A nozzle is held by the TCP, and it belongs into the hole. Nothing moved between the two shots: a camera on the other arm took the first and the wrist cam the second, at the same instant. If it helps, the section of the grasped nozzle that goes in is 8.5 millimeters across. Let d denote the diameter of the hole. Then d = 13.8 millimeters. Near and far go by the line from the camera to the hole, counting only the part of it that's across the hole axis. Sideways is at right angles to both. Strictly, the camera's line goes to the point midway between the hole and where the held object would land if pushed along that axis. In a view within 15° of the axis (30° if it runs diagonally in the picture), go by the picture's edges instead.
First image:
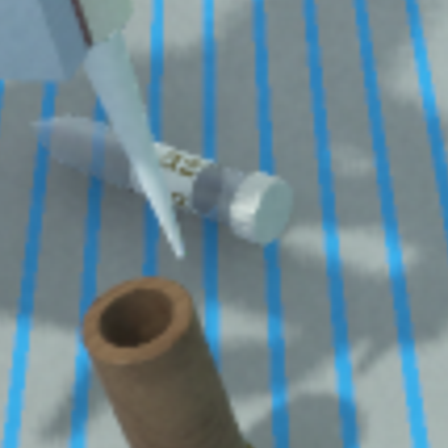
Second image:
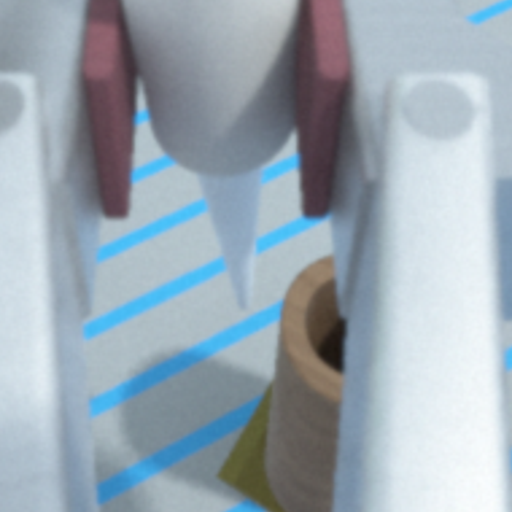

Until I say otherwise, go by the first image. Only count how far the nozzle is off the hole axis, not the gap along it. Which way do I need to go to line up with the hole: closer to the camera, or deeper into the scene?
Closer to the camera.

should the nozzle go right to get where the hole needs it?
no

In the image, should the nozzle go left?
Yes

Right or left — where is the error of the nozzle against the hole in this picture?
Right

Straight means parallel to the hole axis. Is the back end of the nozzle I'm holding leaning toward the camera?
No.
